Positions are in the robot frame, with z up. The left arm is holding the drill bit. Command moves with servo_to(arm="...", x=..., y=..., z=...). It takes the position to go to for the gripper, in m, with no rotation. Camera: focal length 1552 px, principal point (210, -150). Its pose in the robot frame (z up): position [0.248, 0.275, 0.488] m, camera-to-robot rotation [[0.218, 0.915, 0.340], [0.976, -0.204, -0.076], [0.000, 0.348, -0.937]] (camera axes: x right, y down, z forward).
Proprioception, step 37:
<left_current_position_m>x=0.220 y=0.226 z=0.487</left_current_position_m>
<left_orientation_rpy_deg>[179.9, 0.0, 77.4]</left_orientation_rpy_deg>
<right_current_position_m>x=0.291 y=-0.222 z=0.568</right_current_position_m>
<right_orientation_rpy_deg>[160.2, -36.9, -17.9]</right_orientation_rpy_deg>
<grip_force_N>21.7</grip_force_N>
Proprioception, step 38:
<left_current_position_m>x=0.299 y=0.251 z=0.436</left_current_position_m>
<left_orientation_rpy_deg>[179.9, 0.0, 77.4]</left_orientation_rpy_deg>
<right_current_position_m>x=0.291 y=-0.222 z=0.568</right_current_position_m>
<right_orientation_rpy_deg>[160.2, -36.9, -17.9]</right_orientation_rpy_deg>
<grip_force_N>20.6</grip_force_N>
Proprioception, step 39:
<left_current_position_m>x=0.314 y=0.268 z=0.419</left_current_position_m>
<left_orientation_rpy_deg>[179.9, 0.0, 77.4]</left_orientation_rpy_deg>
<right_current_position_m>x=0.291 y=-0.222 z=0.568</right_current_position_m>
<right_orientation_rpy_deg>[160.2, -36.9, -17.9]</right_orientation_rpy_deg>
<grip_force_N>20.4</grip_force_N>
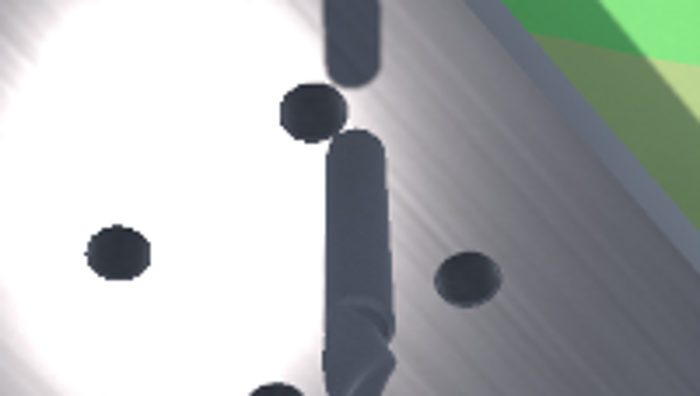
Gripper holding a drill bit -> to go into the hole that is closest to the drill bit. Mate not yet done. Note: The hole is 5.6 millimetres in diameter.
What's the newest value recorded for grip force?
20.4 N

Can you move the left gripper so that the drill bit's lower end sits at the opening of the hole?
servo_to(arm="left", x=0.313, y=0.265, z=0.412)
